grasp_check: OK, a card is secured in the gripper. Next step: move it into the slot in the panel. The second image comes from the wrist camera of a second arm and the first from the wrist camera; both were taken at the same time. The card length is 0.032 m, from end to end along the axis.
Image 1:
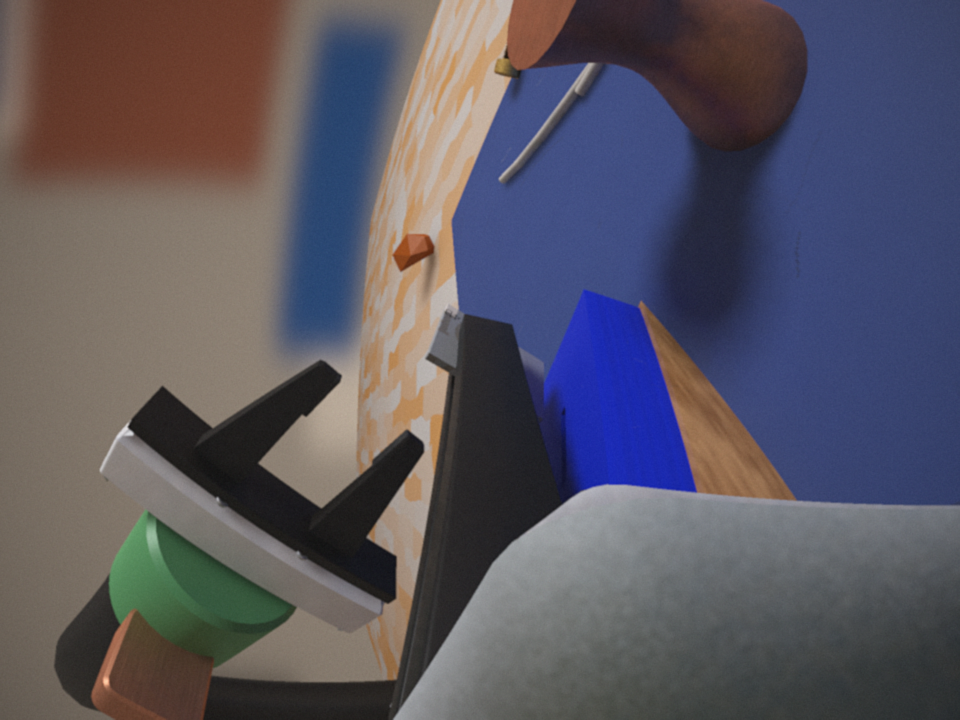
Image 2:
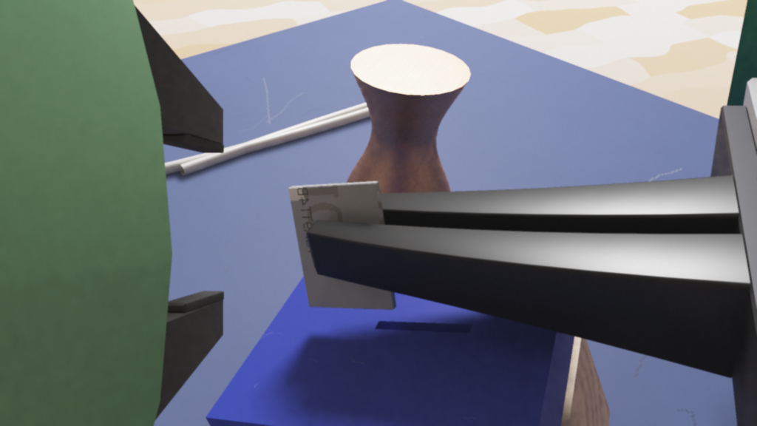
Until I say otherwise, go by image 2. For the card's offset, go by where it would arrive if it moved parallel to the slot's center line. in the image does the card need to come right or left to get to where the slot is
right

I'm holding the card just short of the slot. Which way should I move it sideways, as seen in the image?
Right.

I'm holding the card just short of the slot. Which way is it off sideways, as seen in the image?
Left.

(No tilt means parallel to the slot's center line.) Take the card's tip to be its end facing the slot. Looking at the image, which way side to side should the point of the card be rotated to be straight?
Right

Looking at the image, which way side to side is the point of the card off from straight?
Left

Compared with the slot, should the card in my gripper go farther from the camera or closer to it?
It should go closer to the camera.

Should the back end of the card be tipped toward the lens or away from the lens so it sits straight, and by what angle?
Toward the lens, 15°

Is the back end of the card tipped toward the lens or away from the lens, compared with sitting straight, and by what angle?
Away from the lens, 15°

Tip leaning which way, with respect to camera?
Toward the camera.
